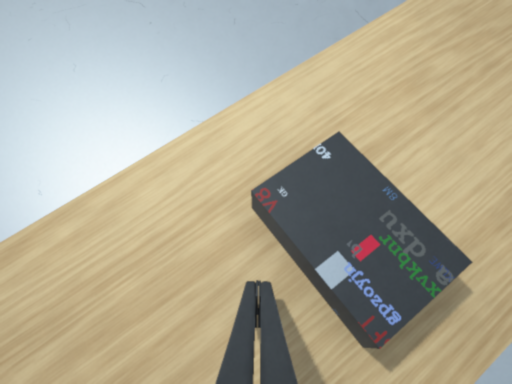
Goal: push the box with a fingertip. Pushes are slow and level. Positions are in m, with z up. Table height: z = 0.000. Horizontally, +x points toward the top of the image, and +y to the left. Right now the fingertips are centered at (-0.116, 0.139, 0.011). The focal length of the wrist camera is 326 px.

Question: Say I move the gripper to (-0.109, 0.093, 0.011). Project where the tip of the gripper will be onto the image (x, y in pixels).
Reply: (343, 281)

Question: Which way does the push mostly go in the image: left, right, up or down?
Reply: right

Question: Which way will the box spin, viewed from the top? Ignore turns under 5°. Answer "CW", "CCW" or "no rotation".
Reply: CCW

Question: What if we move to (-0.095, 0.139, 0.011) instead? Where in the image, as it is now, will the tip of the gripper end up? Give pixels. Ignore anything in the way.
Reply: (257, 255)
